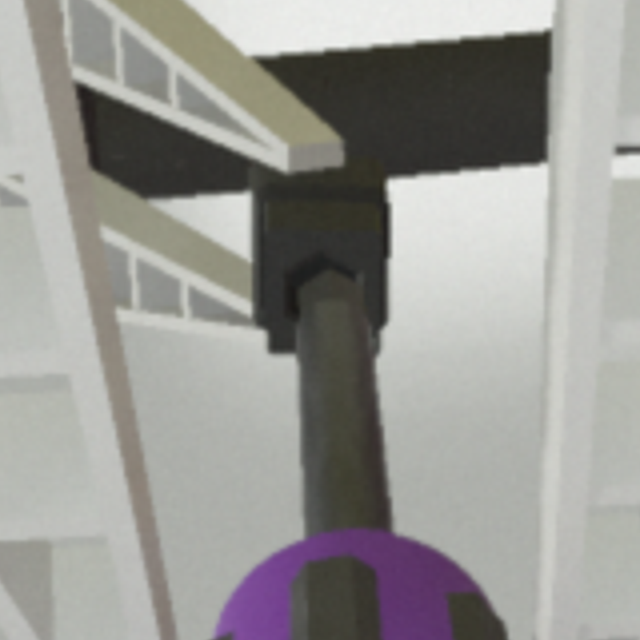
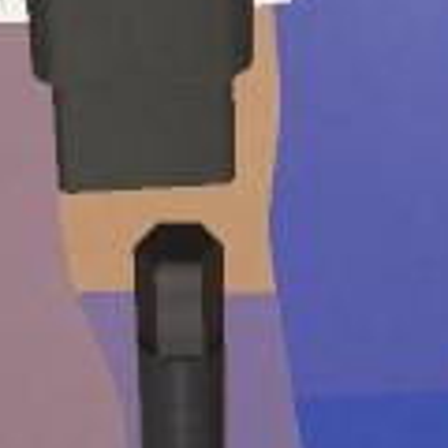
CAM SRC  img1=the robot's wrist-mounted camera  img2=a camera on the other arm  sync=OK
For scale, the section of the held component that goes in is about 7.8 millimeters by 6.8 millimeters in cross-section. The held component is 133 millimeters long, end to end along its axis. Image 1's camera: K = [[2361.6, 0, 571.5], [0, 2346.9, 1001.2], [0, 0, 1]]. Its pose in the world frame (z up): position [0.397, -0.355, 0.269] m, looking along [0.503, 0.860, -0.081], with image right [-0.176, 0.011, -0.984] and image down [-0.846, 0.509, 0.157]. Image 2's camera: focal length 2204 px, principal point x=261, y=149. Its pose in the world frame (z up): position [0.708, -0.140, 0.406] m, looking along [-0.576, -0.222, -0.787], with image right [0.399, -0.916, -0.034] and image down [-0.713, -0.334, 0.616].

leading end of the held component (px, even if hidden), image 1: x=331, y=303
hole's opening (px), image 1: x=323, y=294
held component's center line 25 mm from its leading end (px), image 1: x=338, y=390
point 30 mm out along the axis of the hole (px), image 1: x=330, y=395
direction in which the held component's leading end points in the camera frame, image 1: [-0.11, -0.58, 0.81]
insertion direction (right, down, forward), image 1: [-0.11, -0.58, 0.81]
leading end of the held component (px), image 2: x=178, y=242
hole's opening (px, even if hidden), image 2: x=142, y=143
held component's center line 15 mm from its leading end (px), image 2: x=181, y=375
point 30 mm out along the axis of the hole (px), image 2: x=152, y=414
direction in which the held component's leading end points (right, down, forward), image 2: [0.00, -0.82, -0.58]
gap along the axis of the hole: 11 mm
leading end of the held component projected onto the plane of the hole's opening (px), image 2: x=175, y=137
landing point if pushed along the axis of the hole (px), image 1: x=329, y=269
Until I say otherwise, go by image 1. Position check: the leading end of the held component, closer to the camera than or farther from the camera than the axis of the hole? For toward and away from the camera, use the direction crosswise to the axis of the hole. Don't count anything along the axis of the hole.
closer
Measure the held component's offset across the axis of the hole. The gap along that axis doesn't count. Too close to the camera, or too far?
Too close.
